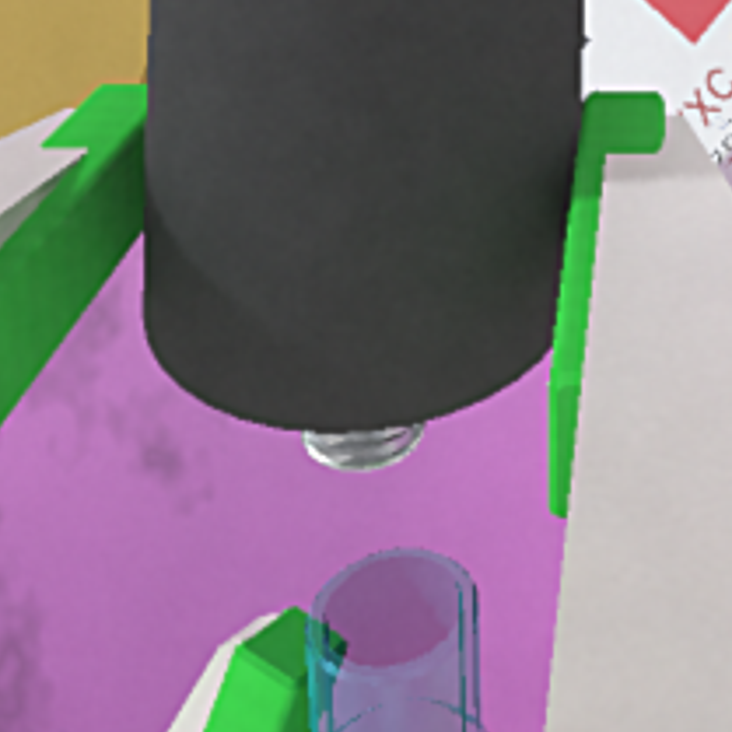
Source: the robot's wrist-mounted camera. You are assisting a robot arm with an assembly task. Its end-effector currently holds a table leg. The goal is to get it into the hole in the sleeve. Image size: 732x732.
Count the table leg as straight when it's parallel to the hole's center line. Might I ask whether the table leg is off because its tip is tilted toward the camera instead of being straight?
No
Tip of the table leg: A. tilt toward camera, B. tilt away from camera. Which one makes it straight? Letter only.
A
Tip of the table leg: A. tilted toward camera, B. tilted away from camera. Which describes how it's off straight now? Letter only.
B
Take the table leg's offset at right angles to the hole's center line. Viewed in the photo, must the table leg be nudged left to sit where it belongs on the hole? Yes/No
No
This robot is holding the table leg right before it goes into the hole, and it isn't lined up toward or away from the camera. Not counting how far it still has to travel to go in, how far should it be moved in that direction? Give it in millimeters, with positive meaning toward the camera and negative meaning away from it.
+6.4 mm
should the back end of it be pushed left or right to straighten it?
left
